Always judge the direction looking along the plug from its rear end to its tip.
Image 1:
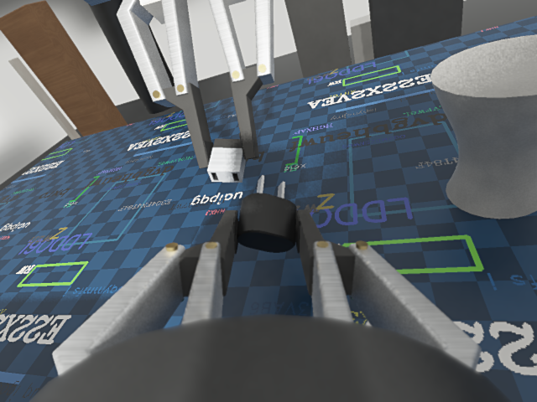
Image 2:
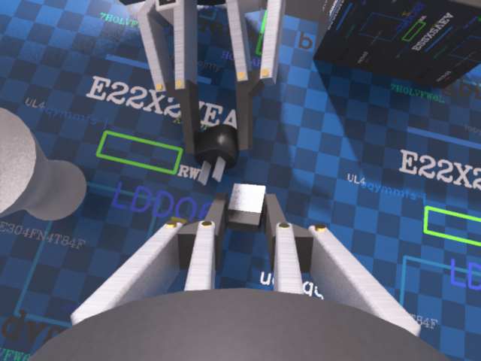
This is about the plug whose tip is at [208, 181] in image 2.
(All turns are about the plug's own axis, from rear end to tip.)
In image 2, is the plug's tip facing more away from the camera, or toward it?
toward
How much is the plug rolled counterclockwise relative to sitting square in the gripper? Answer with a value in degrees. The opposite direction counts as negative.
-22
